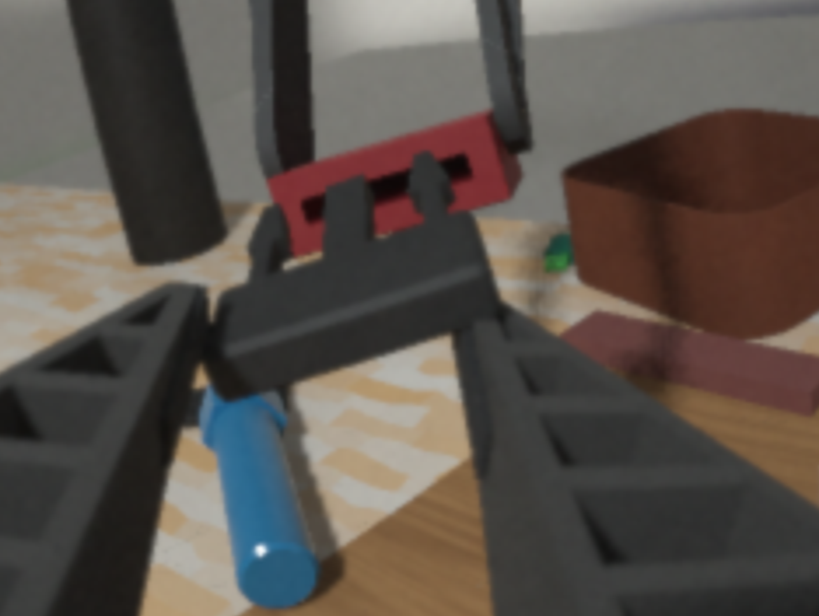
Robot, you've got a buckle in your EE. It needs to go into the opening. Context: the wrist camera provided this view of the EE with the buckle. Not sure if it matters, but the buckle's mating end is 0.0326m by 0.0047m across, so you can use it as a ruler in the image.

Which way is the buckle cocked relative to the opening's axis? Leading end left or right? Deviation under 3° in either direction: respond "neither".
Left
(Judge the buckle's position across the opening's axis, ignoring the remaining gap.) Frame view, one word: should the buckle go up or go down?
down
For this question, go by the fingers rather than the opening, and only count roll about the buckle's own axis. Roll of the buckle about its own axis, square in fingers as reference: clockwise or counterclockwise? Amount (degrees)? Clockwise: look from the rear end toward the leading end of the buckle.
Counterclockwise, 23°
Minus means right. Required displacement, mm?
-1 mm
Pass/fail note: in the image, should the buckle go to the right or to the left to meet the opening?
To the right
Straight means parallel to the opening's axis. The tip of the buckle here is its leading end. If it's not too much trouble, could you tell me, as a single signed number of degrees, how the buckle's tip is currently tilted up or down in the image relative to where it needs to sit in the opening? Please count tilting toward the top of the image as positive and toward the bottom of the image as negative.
+13°
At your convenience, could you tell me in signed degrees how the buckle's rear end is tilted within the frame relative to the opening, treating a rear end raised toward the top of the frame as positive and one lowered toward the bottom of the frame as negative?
-13°
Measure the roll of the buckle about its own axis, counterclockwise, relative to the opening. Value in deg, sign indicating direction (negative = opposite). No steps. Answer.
1
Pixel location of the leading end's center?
x=350, y=191
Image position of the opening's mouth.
x=385, y=190
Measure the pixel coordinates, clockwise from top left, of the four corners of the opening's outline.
x=298, y=199, x=466, y=151, x=475, y=179, x=307, y=226
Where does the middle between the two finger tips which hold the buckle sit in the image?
x=331, y=312
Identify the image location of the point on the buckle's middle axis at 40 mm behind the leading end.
x=349, y=308
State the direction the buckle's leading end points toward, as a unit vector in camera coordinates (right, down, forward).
[0.02, -0.35, 0.94]
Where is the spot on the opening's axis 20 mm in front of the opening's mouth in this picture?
x=359, y=206
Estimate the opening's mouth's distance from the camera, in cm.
17.6 cm
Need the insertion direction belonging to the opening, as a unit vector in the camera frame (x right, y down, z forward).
[0.26, -0.13, 0.96]
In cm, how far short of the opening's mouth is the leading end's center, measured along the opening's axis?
Hard to tell when looking along the axis: probably 0.6 to 2.5 cm. A side view would settle it.
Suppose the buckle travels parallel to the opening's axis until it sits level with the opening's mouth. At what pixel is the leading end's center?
x=378, y=175
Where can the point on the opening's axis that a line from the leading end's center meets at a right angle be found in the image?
x=357, y=208
